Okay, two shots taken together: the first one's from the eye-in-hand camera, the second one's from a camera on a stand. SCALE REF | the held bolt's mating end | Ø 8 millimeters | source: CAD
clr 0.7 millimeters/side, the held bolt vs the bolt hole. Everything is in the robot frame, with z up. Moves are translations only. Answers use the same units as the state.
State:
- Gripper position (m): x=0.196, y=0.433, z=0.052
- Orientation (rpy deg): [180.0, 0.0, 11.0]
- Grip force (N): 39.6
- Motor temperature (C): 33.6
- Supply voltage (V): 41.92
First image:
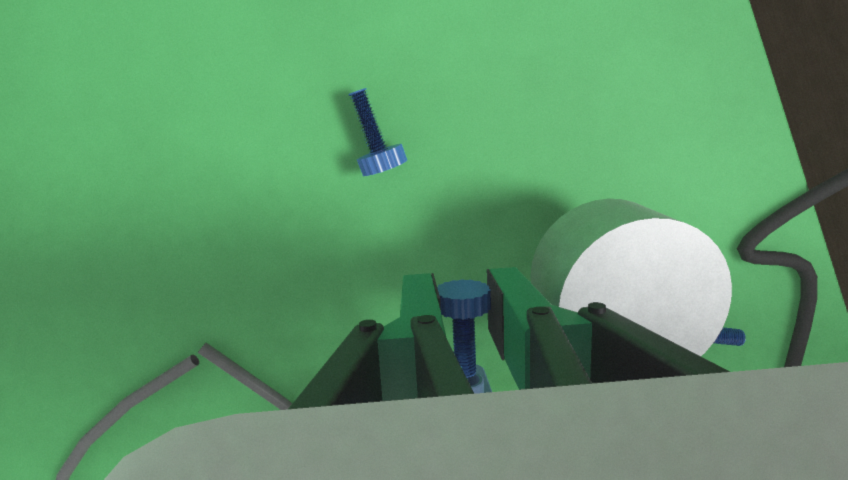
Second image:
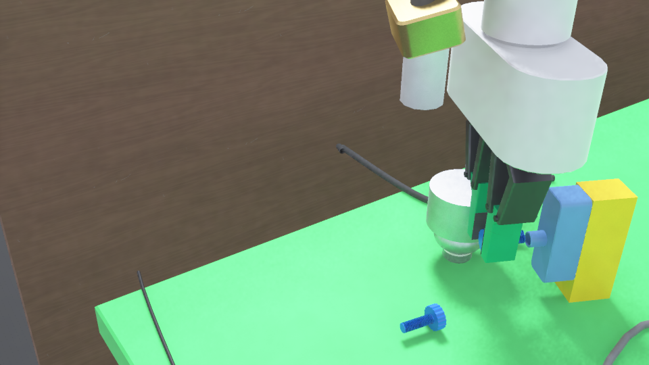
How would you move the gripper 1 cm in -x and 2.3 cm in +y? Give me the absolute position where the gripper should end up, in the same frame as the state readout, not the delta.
x=0.186, y=0.456, z=0.052
